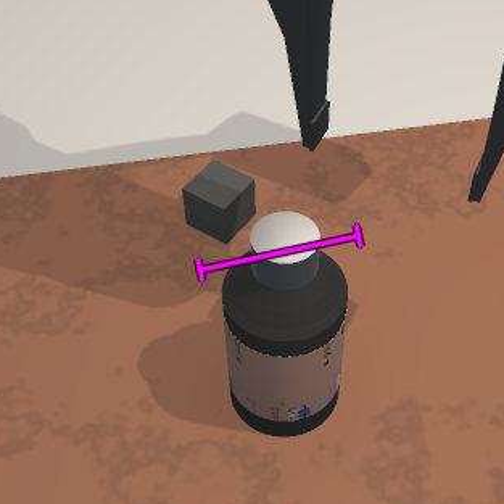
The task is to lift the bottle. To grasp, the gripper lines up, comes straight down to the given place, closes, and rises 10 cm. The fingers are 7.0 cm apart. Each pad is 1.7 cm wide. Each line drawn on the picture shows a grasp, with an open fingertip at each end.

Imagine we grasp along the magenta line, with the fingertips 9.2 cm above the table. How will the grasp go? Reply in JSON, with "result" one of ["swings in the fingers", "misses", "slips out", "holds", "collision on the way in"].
{"result": "holds"}
